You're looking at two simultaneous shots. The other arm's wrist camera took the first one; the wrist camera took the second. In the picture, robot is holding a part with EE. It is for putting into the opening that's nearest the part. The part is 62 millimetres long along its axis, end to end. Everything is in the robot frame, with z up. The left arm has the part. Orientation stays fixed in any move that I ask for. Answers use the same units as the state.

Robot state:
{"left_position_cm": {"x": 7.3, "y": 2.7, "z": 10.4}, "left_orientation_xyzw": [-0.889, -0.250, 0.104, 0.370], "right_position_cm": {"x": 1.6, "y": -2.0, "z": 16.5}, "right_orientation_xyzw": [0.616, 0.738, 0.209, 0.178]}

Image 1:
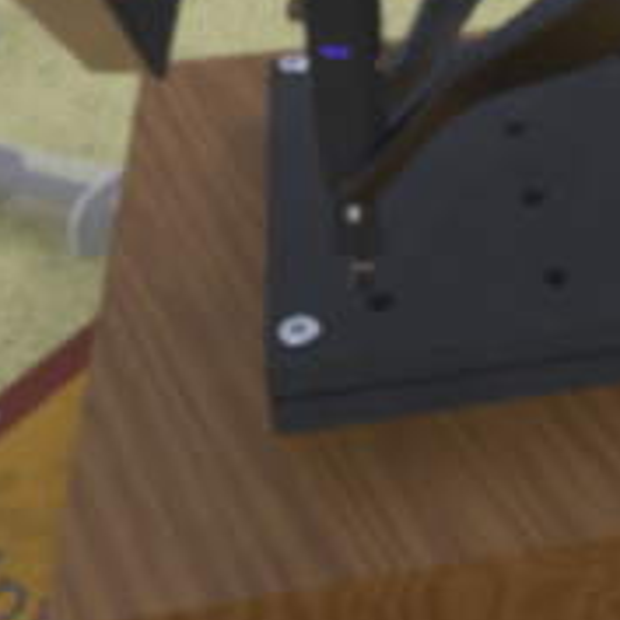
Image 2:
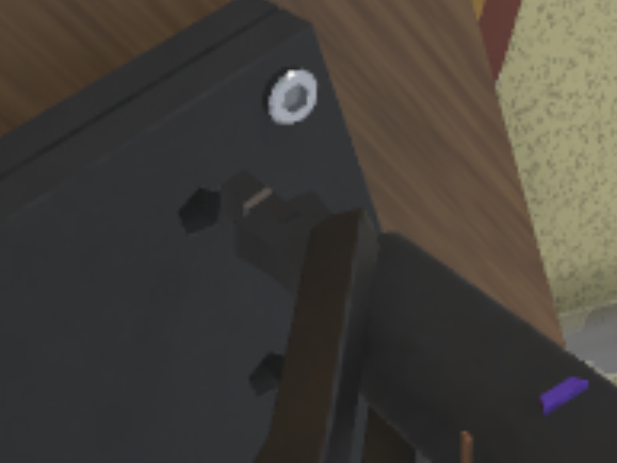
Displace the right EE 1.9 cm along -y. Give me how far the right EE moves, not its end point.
{"x": 0.0, "y": -1.9, "z": 0.0}
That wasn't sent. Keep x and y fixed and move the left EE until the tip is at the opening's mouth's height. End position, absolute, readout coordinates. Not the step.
{"x": 7.3, "y": 2.7, "z": 9.7}
